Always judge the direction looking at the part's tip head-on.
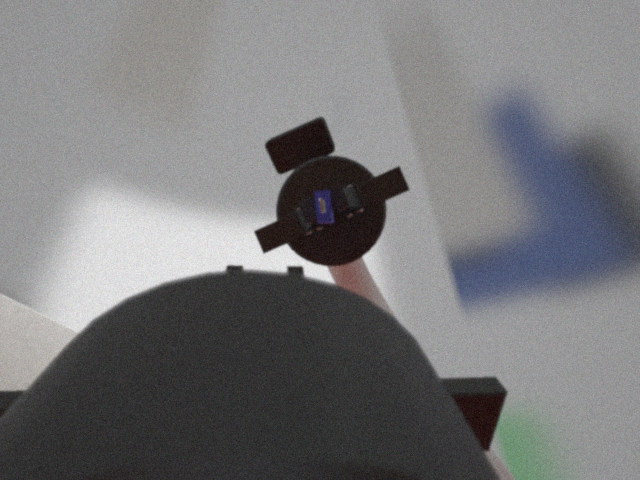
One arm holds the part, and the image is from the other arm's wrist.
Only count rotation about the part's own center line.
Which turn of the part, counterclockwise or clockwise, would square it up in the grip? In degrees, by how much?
17 degrees counterclockwise

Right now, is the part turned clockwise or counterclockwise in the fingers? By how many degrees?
17 degrees clockwise
